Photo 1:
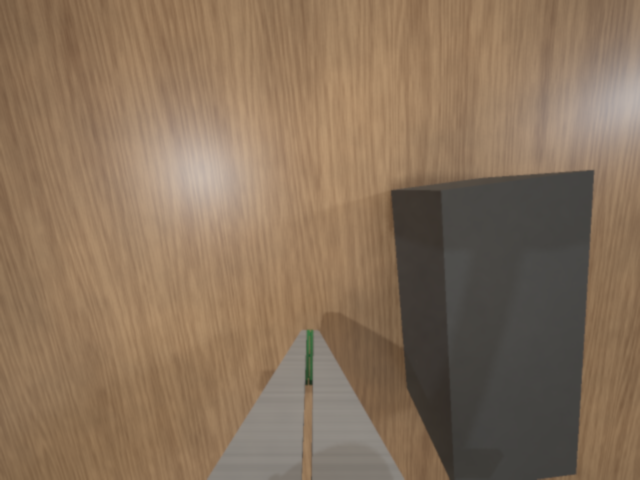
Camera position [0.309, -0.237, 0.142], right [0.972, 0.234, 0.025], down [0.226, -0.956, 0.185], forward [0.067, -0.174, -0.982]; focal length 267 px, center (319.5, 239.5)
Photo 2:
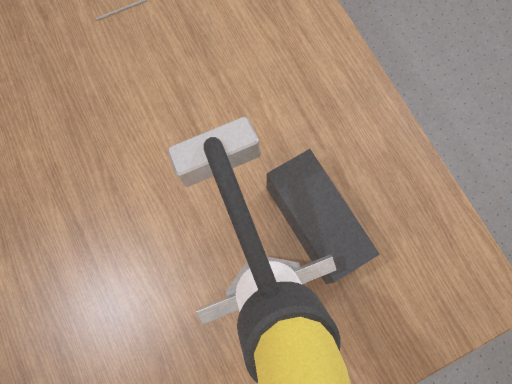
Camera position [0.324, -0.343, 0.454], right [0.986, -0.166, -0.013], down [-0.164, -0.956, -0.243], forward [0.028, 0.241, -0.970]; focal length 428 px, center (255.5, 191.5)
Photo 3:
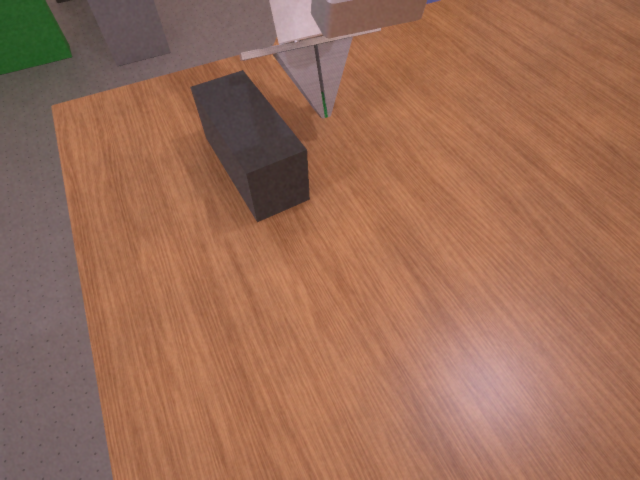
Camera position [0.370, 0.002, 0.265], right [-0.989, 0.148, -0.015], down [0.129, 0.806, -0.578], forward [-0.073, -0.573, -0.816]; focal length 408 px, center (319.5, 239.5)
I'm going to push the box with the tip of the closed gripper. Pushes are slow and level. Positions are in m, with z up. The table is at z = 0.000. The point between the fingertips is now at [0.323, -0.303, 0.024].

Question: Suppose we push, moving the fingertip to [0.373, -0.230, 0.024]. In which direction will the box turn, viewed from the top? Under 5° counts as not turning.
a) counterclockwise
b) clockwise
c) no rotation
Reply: b

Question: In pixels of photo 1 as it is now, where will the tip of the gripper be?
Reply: [455, 208]

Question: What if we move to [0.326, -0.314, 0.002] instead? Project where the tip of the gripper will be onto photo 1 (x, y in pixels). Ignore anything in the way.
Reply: [311, 329]
